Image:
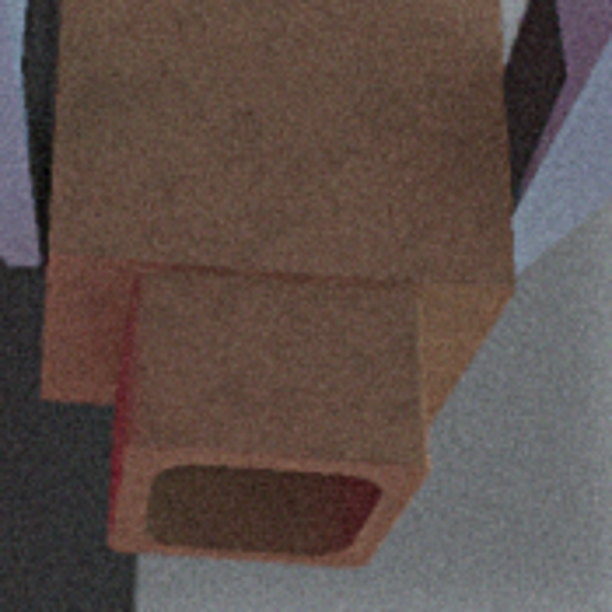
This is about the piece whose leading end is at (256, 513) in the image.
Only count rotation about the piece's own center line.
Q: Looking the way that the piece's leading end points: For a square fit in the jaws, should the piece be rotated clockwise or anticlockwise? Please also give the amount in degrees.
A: Clockwise, 4 degrees
